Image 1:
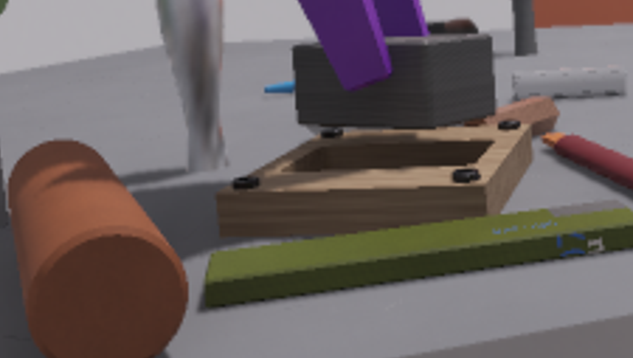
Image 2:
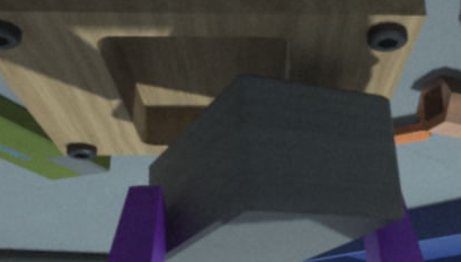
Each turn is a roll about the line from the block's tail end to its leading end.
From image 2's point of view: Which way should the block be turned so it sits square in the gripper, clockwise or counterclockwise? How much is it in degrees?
counterclockwise, 25°
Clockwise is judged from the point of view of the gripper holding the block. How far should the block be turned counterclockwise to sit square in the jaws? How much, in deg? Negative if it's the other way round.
+25
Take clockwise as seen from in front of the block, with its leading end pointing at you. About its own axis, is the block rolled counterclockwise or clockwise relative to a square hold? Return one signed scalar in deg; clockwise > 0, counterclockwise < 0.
-25
